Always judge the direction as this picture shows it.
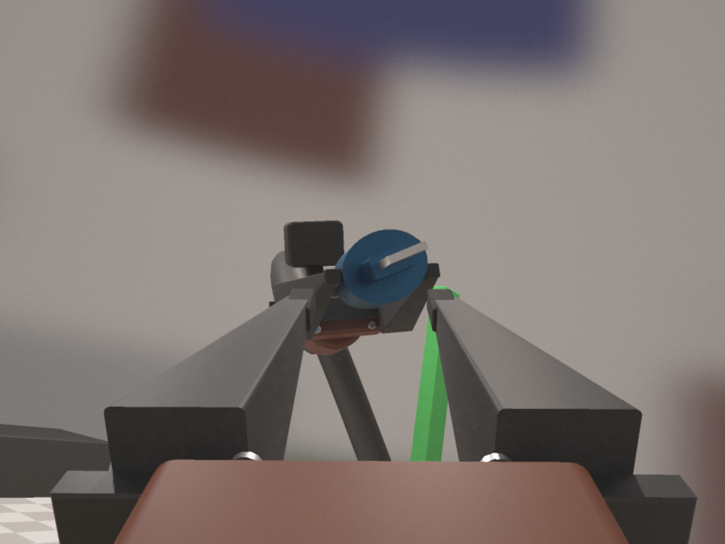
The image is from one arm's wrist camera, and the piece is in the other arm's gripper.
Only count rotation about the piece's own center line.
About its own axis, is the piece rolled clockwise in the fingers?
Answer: No

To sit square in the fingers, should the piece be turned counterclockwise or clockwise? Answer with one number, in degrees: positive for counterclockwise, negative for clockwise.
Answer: -19
